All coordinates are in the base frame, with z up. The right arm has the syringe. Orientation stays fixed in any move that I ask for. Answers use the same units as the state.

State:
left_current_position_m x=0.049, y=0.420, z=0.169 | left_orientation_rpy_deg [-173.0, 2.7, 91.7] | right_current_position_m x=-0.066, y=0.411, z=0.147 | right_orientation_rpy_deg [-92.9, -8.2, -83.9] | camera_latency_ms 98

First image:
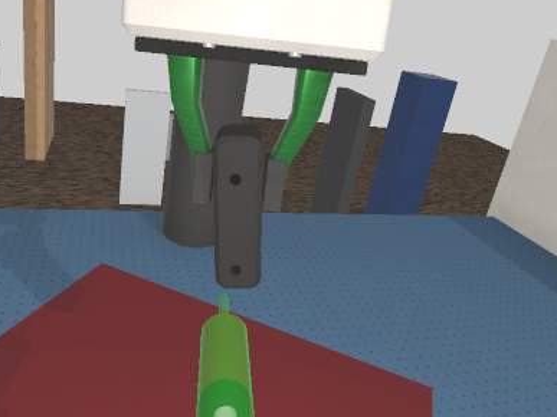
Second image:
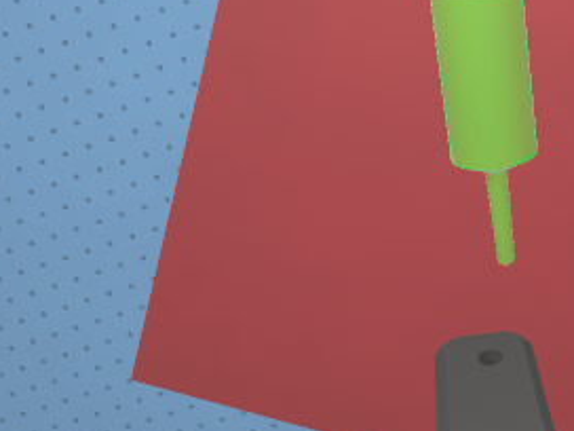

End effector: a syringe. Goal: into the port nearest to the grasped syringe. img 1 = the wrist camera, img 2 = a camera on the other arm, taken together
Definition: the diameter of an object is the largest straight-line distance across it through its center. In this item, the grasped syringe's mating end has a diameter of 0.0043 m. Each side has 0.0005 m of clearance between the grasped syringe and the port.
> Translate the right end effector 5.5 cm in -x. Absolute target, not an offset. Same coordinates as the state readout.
x=-0.121, y=0.411, z=0.147

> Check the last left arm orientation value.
[-173.0, 2.7, 91.7]
